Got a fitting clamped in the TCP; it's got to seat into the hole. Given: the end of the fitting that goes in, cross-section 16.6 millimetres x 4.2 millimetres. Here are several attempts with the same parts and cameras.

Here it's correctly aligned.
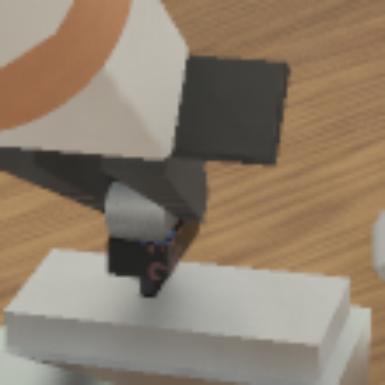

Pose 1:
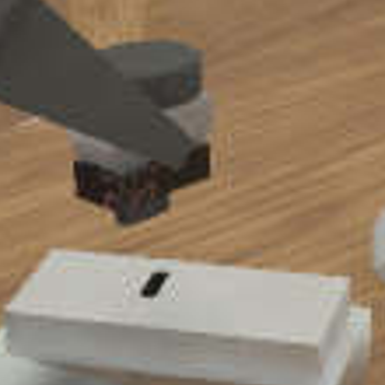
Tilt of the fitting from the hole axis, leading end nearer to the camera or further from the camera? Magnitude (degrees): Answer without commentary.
0.2° further
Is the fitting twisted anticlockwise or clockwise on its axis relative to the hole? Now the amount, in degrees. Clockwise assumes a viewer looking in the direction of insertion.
29.7° clockwise
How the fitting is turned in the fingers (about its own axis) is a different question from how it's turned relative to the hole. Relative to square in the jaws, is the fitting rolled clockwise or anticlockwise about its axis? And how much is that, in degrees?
11.4° anticlockwise
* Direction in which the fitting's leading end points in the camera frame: [0.02, 0.90, 0.43]

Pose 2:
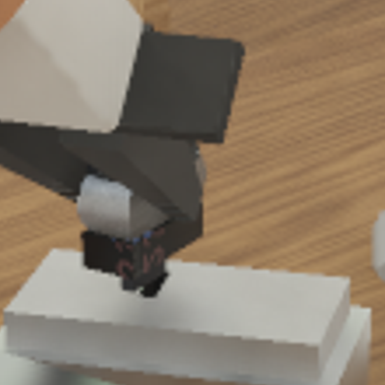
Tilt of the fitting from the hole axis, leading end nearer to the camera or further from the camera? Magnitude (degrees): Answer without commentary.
0.0°
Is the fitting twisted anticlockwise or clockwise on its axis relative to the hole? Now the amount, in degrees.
17.6° clockwise
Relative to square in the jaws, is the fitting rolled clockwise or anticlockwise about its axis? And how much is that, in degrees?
11.3° clockwise
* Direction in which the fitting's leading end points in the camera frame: [0.03, 0.90, 0.43]

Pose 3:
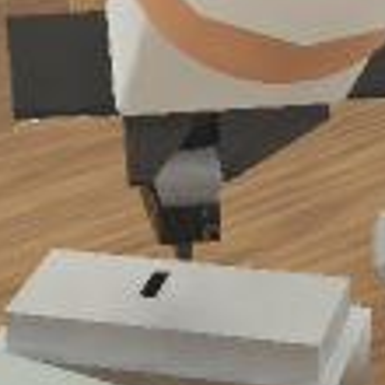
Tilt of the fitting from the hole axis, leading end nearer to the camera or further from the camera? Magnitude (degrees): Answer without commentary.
0.0°
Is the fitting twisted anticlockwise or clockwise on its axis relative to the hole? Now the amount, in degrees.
23.4° anticlockwise
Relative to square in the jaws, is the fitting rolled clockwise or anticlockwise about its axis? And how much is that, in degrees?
0.0°
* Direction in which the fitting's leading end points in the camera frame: [0.03, 0.90, 0.43]

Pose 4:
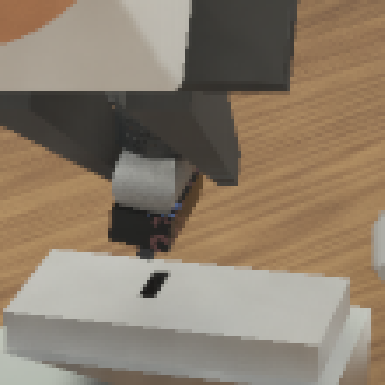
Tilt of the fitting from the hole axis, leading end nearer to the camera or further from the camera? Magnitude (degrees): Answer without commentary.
6.5° further
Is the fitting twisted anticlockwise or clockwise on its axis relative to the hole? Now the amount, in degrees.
0.0°
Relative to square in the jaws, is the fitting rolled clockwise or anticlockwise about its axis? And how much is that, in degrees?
0.7° clockwise
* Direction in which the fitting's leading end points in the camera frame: [-0.08, 0.85, 0.53]

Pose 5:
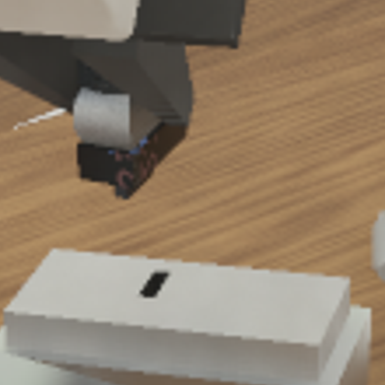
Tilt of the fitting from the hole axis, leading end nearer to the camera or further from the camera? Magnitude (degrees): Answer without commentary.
5.4° further
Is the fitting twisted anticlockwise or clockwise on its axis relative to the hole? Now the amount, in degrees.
9.0° clockwise
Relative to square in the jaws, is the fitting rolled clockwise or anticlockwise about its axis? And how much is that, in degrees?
7.1° clockwise
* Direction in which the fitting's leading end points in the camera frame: [0.04, 0.86, 0.51]
